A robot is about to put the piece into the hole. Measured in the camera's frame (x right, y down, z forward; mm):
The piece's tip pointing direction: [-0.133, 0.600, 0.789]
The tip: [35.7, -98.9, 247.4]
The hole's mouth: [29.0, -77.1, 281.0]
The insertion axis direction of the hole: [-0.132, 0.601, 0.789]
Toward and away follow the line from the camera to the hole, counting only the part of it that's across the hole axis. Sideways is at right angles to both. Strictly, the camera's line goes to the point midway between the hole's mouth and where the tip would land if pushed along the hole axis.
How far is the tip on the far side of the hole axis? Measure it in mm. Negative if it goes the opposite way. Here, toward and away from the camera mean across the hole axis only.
-3
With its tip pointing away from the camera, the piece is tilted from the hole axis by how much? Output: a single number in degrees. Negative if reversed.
0
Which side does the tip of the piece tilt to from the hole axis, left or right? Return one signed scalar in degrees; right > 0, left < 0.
0
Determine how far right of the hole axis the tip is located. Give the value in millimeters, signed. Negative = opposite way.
2
